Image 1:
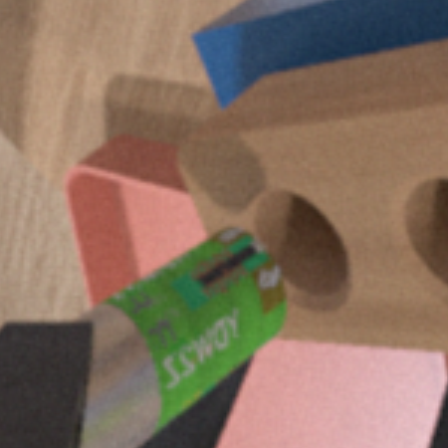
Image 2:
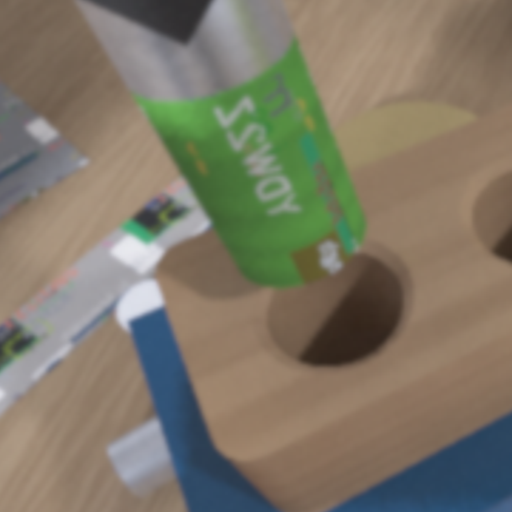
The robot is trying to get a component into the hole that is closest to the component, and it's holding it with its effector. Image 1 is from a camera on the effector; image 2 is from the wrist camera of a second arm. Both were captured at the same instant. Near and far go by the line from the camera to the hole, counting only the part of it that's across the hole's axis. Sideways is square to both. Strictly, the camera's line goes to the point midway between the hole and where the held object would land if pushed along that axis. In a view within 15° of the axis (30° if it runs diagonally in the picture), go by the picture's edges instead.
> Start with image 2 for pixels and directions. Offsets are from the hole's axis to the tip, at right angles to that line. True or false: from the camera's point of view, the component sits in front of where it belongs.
False
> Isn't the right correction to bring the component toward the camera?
Yes
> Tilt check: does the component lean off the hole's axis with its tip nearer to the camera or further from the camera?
nearer
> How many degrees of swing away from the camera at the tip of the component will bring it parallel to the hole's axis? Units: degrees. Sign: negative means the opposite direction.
11
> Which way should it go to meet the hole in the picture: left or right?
Right
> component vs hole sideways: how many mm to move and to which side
0.8 mm, right
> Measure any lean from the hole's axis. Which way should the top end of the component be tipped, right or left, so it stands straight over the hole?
It should be tipped right.
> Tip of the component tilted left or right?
Right
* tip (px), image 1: [247, 281]
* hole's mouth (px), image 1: [294, 248]
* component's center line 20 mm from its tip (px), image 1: [161, 341]
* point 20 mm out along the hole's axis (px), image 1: [230, 325]
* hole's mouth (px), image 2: [333, 300]
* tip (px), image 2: [301, 240]
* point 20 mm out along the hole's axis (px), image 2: [299, 217]
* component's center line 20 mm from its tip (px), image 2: [242, 118]
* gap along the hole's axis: 12.7 mm
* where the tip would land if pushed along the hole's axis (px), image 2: [323, 290]
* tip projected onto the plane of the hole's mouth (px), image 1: [286, 236]
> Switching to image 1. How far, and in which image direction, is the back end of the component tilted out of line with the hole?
11° to the left
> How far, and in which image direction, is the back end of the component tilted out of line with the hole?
11° to the left
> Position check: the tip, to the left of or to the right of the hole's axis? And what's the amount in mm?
left, 2.4 mm
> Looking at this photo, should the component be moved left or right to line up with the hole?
It should be moved right.
